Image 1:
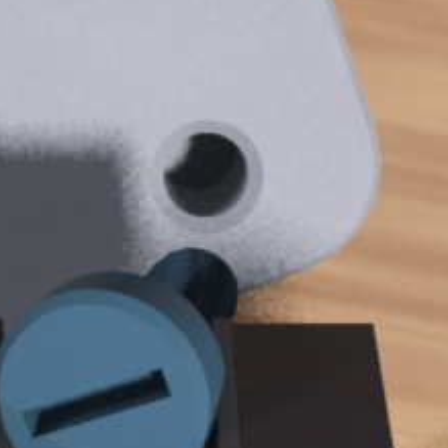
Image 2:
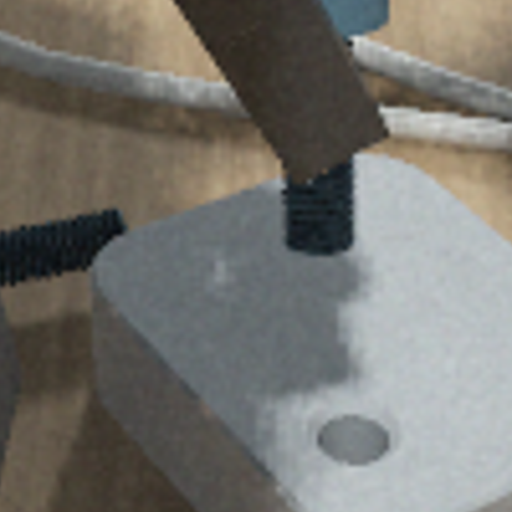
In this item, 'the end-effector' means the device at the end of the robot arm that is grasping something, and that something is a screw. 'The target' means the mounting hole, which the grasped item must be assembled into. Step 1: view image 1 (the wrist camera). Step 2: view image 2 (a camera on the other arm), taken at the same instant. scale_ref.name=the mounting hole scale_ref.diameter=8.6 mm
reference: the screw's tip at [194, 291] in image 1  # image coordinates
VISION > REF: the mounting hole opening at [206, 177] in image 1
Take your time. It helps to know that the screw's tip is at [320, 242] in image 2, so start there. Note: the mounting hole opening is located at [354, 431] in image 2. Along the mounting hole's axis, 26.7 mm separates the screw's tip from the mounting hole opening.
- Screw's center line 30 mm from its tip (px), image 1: [97, 401]
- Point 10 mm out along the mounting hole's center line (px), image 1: [213, 196]
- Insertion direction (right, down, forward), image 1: [0.00, -0.35, 0.94]
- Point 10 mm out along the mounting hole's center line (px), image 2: [360, 368]
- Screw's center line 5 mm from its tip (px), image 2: [319, 199]
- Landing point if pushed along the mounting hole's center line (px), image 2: [308, 421]
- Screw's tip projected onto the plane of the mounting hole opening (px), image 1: [180, 226]
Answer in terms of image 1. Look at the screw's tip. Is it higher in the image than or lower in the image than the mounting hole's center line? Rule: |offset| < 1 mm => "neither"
Lower
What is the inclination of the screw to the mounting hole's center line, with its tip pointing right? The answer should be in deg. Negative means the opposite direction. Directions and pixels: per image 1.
16
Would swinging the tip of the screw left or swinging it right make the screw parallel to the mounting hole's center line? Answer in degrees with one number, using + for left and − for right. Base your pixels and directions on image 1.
16
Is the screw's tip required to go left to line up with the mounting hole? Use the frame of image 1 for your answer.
No
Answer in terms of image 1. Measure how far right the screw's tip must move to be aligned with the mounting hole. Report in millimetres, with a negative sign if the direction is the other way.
2.6
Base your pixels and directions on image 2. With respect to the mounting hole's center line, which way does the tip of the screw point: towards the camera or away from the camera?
Towards
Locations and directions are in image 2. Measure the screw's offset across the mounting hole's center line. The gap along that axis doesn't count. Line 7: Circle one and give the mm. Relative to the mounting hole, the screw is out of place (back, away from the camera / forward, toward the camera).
Back, away from the camera, 1.1 mm
